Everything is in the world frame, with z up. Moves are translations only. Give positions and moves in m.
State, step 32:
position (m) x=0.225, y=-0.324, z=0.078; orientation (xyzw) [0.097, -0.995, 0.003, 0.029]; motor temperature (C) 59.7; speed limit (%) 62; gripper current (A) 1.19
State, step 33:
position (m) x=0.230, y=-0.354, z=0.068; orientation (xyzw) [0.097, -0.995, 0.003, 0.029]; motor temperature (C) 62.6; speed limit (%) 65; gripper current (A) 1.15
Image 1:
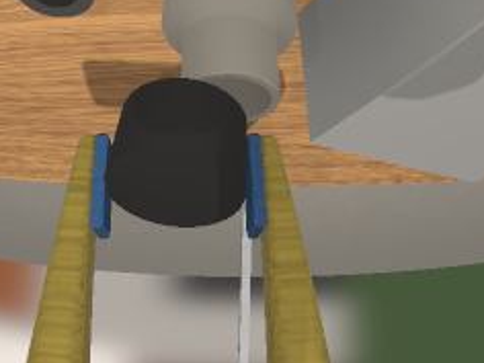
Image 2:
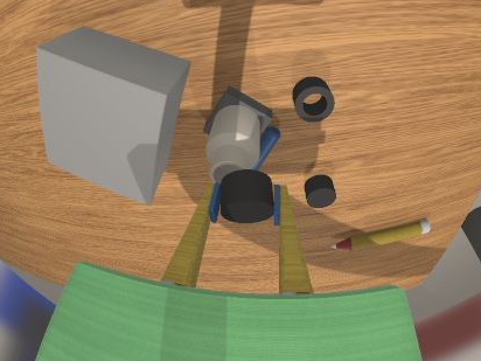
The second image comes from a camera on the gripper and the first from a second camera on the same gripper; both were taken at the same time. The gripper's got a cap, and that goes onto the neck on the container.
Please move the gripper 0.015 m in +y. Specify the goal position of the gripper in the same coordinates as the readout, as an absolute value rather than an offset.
x=0.230, y=-0.339, z=0.068
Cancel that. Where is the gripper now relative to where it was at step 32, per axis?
x=0.005, y=-0.030, z=-0.010
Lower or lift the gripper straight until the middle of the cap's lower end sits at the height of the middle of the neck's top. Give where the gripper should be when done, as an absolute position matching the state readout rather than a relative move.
x=0.230, y=-0.354, z=0.063
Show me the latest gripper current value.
1.15 A
